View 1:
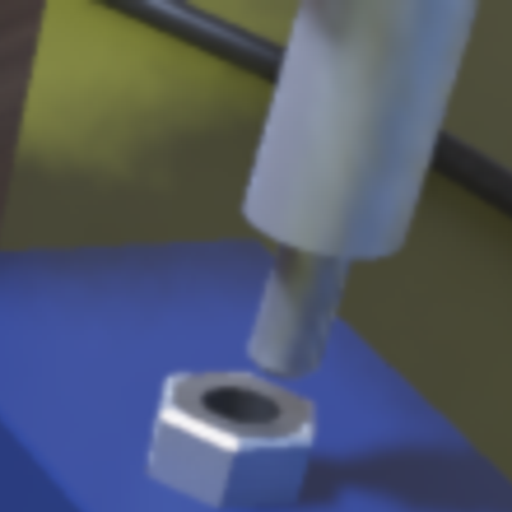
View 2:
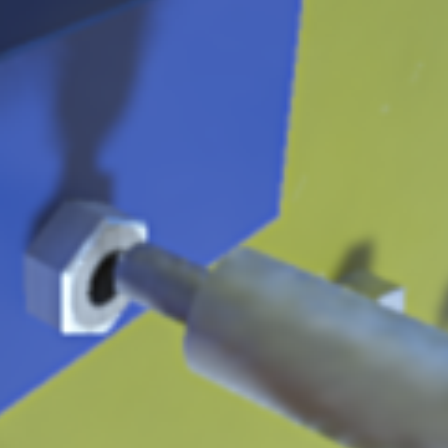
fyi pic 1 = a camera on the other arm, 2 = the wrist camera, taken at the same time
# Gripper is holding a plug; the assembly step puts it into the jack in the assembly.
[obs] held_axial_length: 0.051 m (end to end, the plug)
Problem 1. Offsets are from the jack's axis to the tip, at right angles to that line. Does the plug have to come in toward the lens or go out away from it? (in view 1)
in
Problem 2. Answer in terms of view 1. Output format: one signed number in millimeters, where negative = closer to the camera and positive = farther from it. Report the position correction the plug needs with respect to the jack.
-1.9
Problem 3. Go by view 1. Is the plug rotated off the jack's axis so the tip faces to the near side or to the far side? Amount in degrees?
near side, 1°
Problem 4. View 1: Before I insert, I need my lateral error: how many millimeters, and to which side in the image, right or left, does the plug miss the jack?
2.2 mm, right
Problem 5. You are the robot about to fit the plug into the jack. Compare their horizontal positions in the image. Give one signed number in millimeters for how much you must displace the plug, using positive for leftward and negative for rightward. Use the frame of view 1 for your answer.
+2.2 mm
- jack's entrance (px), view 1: (240, 405)
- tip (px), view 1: (281, 367)
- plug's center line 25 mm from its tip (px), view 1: (382, 24)
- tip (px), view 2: (128, 265)
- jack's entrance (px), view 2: (108, 277)
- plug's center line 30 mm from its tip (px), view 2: (418, 400)
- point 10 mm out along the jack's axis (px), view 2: (192, 321)
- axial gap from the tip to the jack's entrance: 2.7 mm
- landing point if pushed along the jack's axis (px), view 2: (106, 254)
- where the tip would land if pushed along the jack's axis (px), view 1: (272, 401)
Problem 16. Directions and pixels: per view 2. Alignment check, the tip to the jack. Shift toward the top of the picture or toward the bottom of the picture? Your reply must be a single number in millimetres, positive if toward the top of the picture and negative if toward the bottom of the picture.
-1.9
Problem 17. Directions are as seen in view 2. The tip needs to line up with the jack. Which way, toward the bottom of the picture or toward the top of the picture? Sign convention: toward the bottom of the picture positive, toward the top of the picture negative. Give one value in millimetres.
1.9
